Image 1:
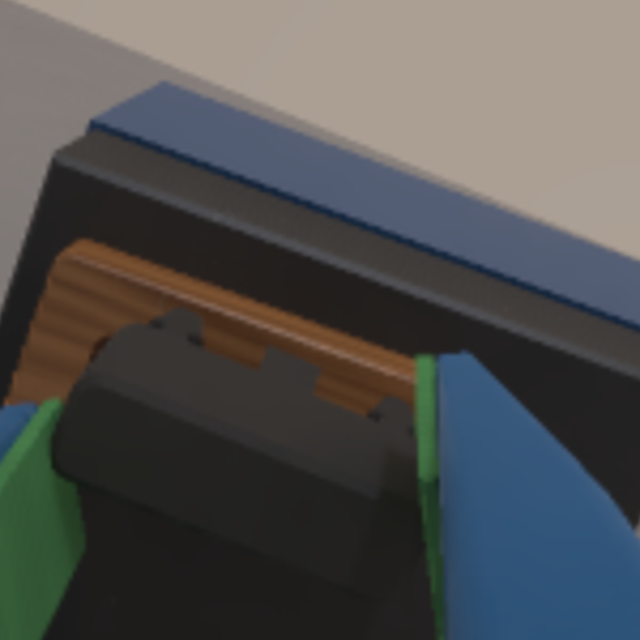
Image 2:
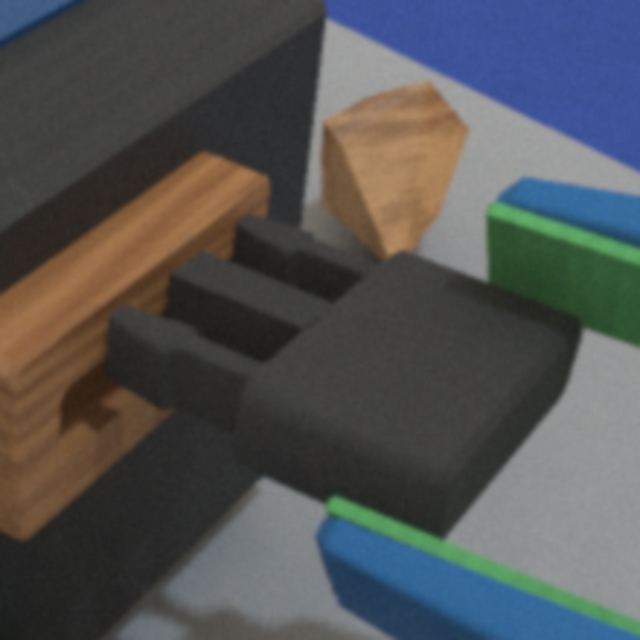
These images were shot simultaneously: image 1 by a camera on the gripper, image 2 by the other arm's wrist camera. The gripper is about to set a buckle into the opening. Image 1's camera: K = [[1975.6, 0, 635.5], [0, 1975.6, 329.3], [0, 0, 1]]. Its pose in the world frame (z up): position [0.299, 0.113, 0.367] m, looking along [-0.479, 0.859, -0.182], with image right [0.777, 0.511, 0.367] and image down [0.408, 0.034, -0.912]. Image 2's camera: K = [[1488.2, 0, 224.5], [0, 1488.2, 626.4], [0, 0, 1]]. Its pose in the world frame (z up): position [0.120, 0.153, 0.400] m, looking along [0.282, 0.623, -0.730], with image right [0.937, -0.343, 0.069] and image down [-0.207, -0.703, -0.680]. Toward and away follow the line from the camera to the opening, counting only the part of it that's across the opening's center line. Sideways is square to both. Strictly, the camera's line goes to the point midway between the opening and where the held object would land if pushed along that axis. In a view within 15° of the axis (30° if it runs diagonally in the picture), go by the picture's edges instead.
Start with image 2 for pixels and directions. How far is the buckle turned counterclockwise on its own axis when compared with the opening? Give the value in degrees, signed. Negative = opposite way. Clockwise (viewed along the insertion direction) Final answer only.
-3
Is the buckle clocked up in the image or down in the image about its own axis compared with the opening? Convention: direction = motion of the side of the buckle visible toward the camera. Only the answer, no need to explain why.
Up
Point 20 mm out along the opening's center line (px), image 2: (308, 427)
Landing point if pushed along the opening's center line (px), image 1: (282, 385)
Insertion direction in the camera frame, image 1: [-0.05, -0.22, 0.97]
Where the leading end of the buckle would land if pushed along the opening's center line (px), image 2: (176, 290)
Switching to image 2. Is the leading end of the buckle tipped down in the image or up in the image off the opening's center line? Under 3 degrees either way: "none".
none
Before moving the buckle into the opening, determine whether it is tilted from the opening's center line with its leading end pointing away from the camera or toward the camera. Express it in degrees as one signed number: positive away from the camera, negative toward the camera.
-1
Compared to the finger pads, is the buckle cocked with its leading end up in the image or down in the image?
Up
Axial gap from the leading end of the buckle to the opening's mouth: 0.04 cm
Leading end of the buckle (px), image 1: (281, 386)
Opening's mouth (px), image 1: (226, 419)
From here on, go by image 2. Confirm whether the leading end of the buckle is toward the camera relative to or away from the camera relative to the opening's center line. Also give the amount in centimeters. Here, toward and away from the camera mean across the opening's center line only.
0.03 cm toward
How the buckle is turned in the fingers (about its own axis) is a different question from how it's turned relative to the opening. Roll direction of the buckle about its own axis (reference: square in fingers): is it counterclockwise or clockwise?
Clockwise
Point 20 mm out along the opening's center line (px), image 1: (196, 471)
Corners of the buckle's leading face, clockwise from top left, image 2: (107, 315), (249, 211), (242, 272), (104, 379)
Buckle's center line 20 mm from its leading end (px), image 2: (343, 360)
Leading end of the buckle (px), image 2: (179, 292)
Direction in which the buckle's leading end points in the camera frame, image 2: [-0.85, -0.42, 0.32]
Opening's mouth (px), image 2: (150, 354)
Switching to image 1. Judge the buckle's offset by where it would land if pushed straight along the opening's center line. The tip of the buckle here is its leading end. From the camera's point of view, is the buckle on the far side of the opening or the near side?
The near side
